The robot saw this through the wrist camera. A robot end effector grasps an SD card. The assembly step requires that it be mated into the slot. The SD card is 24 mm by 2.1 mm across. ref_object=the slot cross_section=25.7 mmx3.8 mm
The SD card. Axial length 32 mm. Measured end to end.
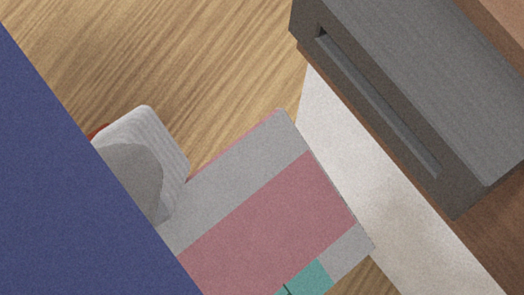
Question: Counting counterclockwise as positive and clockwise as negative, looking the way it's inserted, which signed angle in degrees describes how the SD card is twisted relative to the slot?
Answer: -28°

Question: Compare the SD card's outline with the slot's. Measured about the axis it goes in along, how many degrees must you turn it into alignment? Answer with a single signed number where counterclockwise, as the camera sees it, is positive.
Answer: +28 degrees

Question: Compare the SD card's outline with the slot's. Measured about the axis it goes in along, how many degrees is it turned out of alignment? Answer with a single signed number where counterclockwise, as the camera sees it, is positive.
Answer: -28 degrees

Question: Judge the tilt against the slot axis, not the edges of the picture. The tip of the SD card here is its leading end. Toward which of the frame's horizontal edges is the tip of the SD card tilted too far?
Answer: Toward the top edge

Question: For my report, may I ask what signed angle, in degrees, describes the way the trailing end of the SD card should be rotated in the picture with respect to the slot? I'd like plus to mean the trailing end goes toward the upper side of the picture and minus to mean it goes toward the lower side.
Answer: +3°

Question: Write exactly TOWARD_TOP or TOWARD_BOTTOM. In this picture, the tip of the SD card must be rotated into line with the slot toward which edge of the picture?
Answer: TOWARD_BOTTOM

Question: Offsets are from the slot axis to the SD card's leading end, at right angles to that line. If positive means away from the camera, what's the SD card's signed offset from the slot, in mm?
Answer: +3 mm

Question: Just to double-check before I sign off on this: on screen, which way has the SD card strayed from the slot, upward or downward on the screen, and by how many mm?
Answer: Downward, 5 mm

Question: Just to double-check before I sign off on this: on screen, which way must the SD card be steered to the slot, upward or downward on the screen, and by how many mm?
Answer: Upward, 5 mm

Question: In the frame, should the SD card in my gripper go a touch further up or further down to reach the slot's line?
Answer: up
